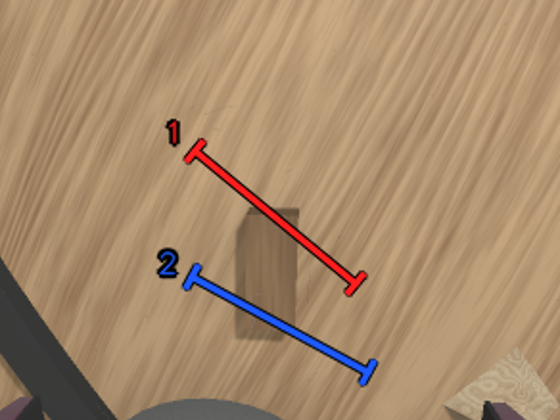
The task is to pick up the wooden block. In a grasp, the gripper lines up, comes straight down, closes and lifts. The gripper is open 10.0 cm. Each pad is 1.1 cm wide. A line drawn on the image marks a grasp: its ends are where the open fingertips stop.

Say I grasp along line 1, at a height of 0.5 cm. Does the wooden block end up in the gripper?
No
